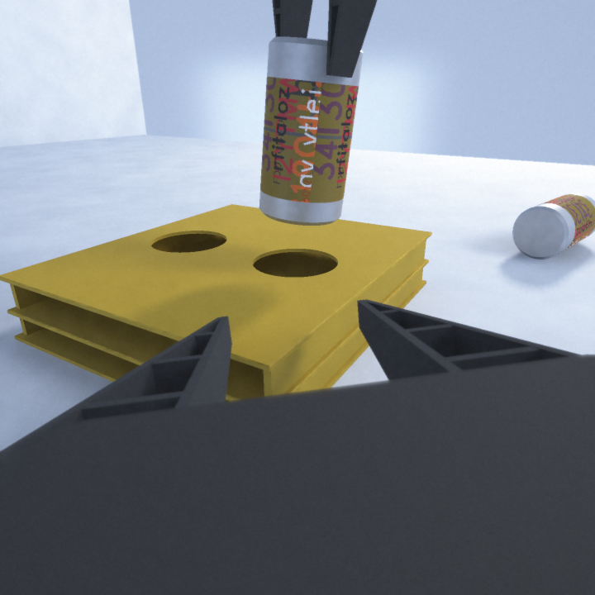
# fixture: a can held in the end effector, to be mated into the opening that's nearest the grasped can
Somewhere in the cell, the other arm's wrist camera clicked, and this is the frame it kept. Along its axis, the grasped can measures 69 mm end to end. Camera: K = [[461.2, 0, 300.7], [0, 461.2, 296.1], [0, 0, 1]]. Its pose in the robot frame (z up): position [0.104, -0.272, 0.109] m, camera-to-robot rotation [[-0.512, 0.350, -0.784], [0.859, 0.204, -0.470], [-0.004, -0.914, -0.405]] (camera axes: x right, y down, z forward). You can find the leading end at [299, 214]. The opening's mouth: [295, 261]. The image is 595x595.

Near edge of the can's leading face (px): [300, 225]
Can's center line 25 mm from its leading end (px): [305, 158]
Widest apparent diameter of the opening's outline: 85 px
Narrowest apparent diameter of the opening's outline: 29 px
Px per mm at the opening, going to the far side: 0.7
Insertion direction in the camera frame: [0.00, 0.91, 0.40]
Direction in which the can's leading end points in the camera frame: [-0.10, 0.90, 0.42]
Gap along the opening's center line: 24.8 mm
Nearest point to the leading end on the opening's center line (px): [294, 211]
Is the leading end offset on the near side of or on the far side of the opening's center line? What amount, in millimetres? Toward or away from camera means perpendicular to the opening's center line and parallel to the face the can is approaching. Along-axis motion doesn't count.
6.0 mm to the near side
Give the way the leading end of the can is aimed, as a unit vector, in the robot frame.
[0.03, -0.10, -0.99]
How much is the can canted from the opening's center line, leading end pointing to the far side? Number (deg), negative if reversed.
1
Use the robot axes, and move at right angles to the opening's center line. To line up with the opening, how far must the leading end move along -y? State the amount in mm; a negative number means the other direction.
5.1
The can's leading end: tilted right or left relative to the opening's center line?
Left
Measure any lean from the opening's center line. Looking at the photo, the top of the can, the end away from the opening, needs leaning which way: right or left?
left
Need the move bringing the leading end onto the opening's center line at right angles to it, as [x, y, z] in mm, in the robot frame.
[-3.9, -5.1, 0.0]
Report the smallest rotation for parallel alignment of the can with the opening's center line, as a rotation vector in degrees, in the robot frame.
[6, 2, 0]
